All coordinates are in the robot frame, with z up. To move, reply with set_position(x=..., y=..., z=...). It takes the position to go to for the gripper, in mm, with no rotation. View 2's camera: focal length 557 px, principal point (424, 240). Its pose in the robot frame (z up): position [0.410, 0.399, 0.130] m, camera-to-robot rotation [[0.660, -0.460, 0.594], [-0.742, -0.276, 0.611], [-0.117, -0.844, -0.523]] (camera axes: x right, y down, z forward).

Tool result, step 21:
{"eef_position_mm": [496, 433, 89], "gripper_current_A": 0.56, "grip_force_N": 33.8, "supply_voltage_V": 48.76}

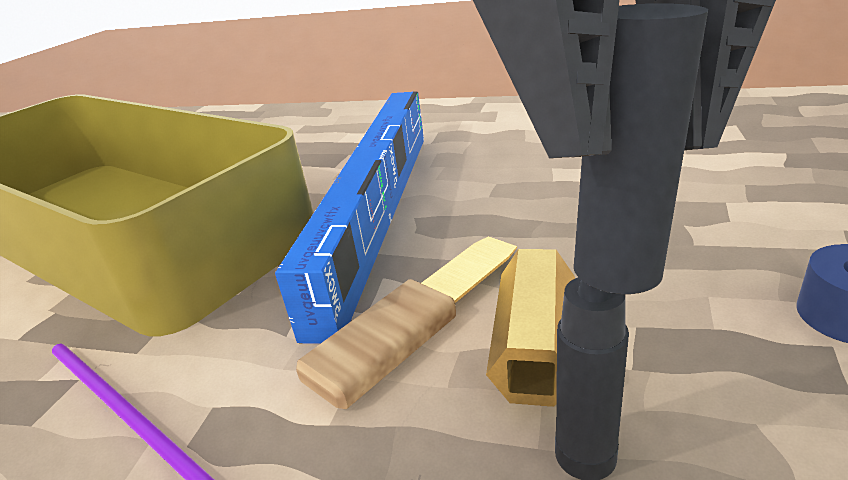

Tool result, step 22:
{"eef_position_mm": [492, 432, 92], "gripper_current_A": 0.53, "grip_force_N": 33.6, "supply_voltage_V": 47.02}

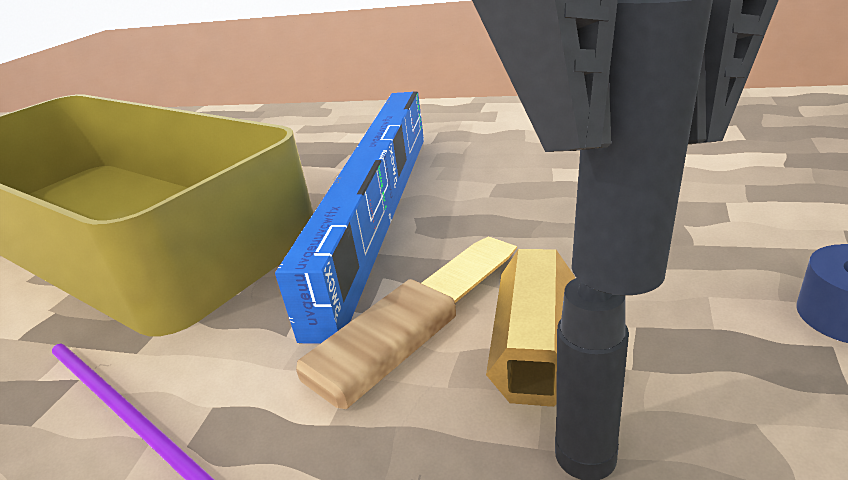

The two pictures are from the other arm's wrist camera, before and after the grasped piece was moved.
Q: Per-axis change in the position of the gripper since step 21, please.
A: [-4, -1, 3]
